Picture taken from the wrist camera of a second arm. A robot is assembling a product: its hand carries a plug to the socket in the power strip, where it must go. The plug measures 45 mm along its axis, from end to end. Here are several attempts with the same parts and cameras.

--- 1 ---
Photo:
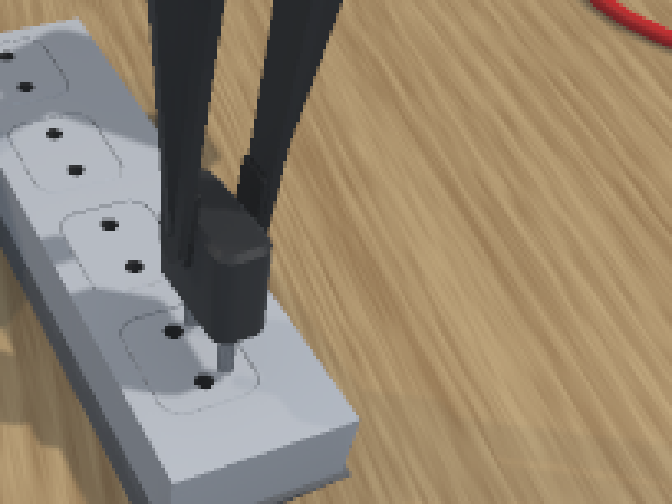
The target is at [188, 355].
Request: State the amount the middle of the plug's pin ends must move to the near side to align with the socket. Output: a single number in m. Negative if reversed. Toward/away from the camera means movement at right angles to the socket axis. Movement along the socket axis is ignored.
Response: 0.0019

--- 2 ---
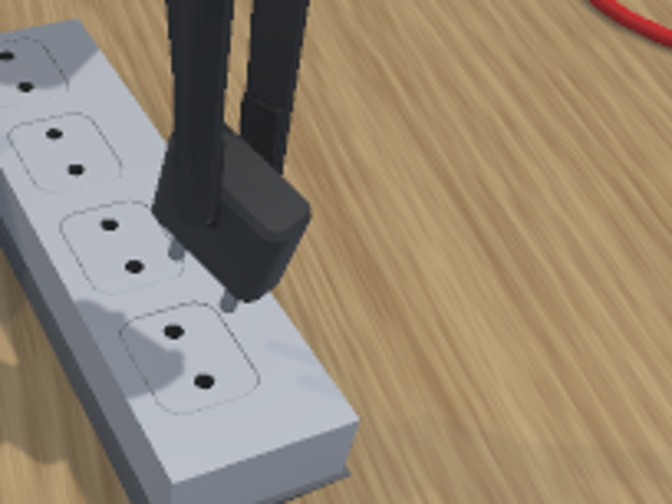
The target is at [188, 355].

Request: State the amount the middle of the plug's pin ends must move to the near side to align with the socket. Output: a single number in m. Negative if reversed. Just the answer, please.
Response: 0.0052

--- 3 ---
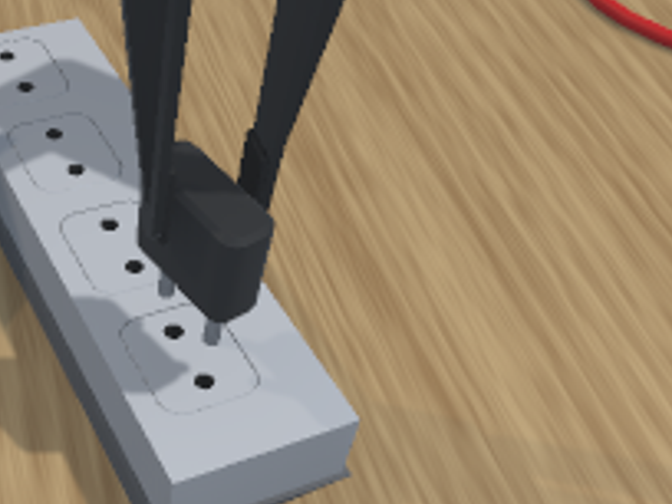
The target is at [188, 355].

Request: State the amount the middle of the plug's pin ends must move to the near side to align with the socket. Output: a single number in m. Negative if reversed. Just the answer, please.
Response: 0.0024

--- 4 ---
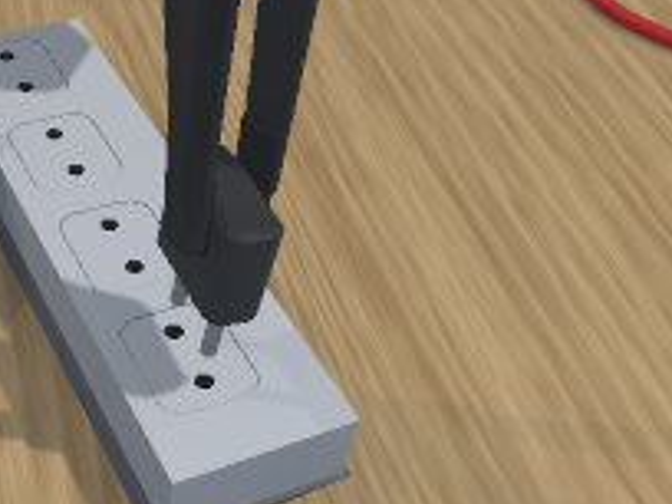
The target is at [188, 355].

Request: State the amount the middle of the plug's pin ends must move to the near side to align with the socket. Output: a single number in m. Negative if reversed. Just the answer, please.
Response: 0.0000

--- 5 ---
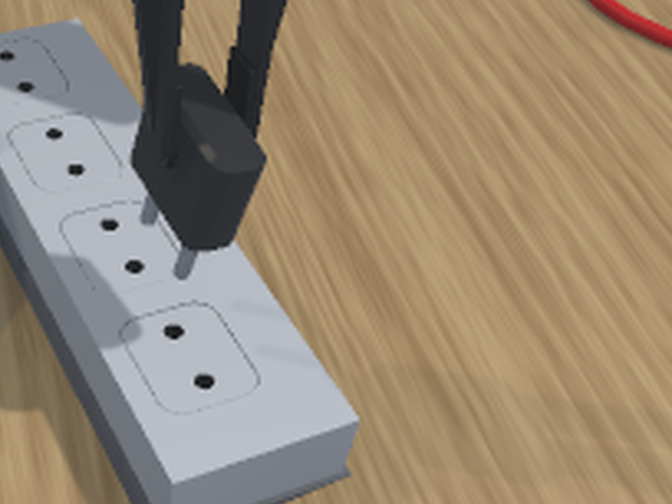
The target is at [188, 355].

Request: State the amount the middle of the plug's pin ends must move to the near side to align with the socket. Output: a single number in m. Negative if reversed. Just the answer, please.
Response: 0.0162

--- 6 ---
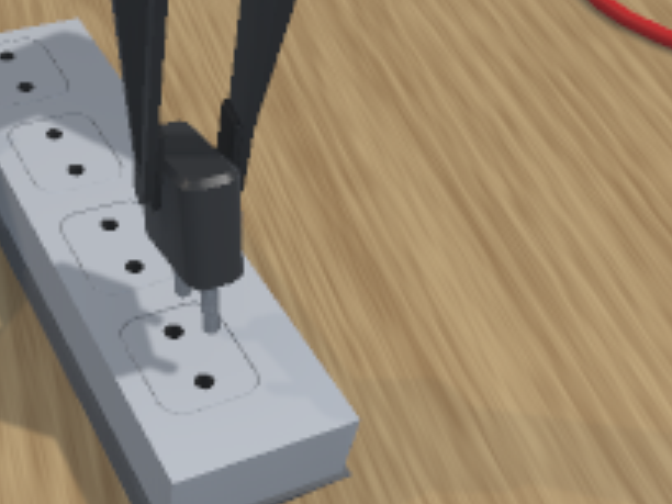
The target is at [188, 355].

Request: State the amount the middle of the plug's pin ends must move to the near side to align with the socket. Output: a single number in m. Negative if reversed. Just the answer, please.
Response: 0.0029
